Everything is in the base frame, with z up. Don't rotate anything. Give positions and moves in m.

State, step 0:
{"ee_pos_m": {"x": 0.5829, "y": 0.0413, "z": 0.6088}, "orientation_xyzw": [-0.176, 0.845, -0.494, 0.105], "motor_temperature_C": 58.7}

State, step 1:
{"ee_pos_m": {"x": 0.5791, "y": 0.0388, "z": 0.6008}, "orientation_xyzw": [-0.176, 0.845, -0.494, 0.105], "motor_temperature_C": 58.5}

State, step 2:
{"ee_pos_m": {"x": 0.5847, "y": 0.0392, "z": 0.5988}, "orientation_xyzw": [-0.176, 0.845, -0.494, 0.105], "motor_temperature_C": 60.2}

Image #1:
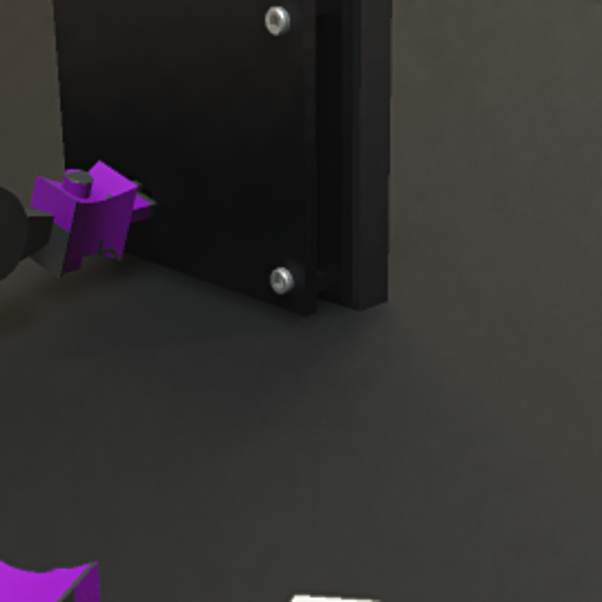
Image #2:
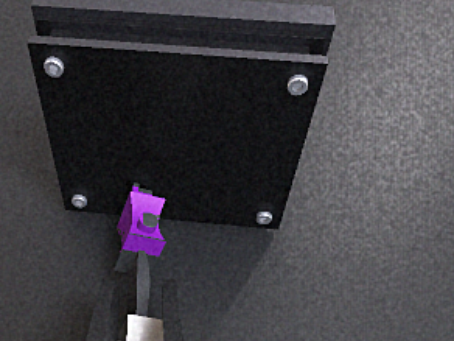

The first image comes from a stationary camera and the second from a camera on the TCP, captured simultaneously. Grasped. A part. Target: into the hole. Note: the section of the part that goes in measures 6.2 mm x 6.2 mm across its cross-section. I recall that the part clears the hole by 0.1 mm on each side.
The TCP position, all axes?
{"x": 0.5847, "y": 0.0392, "z": 0.5988}
